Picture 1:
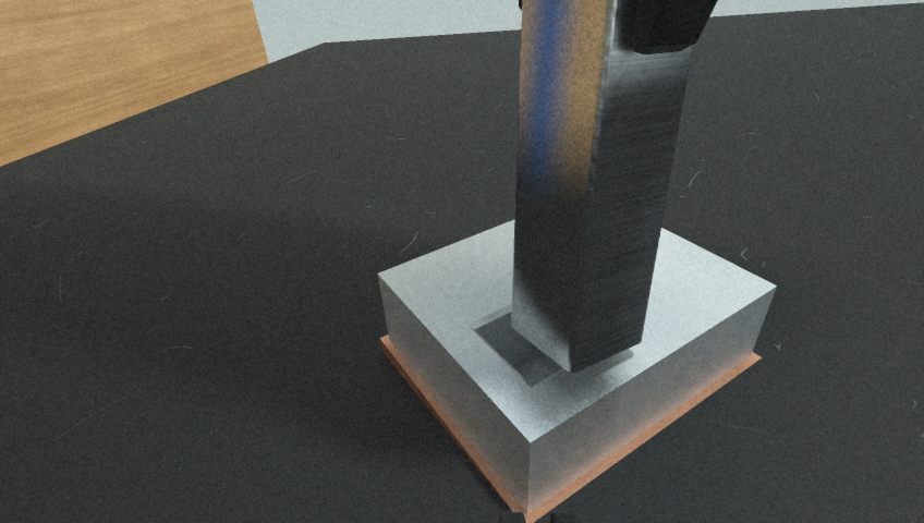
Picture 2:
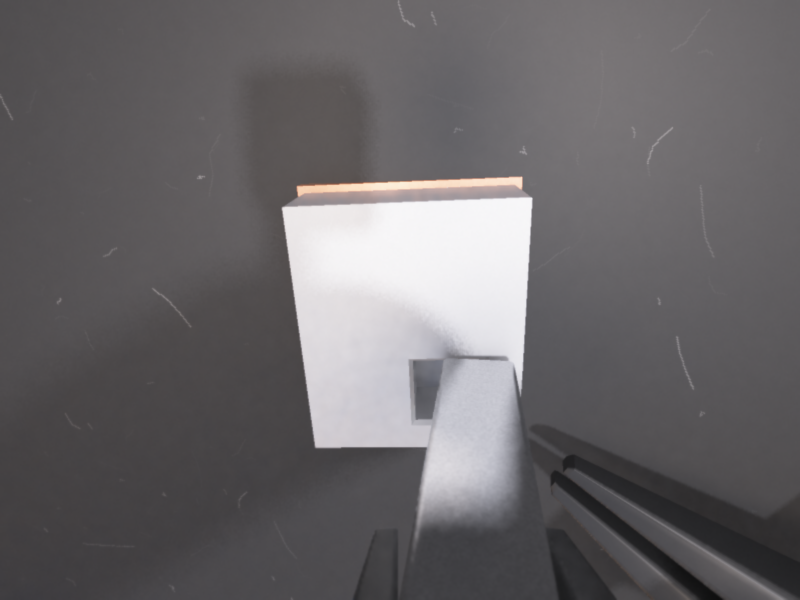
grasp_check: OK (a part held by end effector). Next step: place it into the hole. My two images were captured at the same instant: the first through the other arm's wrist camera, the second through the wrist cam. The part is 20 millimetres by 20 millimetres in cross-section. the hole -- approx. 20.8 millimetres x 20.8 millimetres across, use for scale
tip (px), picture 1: (574, 332)
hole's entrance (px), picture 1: (538, 332)
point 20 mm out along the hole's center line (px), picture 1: (542, 259)
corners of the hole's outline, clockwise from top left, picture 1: (474, 325), (543, 291), (606, 339), (532, 382)
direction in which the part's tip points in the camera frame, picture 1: [0.01, 0.89, 0.45]
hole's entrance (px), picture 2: (448, 392)
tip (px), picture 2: (477, 392)
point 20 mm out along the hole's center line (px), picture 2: (452, 435)
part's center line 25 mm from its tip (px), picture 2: (477, 440)
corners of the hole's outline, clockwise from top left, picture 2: (412, 362), (484, 361), (483, 421), (415, 422)
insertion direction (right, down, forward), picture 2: [0.05, -0.37, 0.93]
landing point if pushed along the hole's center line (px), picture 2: (476, 384)
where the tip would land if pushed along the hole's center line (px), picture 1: (573, 347)

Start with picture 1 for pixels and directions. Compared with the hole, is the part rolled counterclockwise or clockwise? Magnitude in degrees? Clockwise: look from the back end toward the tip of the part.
1 degree clockwise

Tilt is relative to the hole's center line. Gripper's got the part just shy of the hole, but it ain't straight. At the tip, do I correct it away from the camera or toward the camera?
Away

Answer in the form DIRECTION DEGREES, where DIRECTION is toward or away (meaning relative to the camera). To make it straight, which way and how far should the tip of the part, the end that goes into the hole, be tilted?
away 9

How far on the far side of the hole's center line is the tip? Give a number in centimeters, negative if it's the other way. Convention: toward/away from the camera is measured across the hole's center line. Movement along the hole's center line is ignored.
-0.37

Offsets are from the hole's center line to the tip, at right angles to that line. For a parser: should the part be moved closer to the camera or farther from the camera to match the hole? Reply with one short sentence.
It should be moved farther from the camera.

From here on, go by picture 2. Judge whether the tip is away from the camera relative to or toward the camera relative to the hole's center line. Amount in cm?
0.19 cm toward
